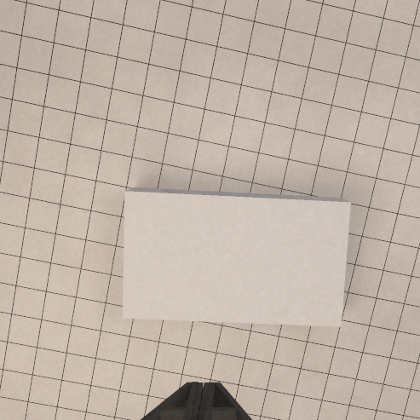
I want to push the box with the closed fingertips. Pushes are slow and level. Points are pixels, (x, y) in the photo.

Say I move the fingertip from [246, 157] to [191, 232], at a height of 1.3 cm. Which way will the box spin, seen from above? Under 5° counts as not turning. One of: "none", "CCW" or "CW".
CCW
